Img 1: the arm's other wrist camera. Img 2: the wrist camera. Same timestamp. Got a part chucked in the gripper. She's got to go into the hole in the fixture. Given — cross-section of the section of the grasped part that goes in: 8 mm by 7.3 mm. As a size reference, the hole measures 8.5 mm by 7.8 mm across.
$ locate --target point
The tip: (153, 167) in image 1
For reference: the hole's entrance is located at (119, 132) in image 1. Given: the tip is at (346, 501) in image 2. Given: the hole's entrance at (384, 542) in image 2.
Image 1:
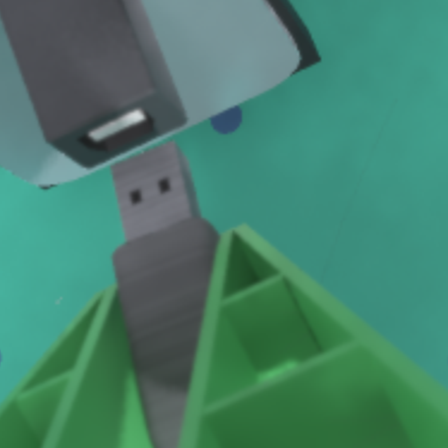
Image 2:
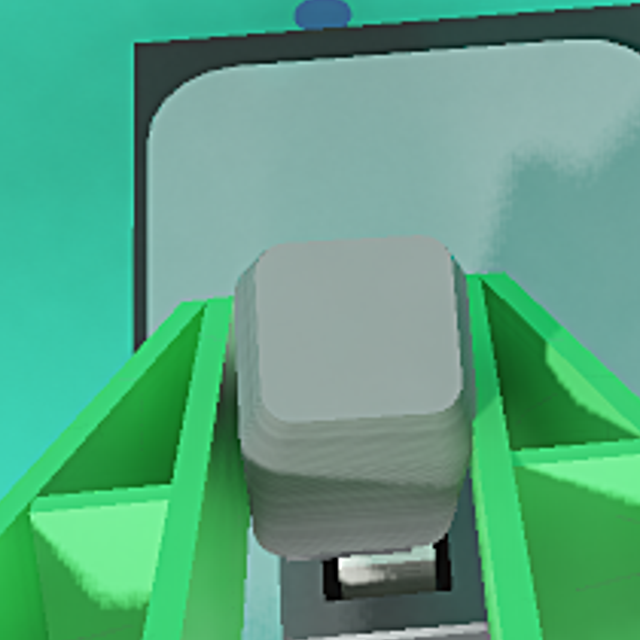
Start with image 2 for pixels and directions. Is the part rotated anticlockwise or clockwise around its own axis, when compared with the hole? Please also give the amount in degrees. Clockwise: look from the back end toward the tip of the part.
0°

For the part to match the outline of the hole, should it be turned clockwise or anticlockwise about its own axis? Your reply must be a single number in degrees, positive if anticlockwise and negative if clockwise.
0

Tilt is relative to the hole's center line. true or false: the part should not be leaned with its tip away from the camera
true

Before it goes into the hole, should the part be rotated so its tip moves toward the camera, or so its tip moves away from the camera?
It should be rotated so its tip moves toward the camera.
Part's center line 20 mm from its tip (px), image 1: (186, 311)
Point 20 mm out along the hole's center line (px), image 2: (368, 386)
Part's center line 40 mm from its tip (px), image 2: (357, 335)
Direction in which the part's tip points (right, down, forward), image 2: [-0.08, 0.36, 0.93]
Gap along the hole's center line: 5 mm
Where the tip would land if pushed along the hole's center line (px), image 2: (351, 540)
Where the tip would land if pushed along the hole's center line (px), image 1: (137, 125)
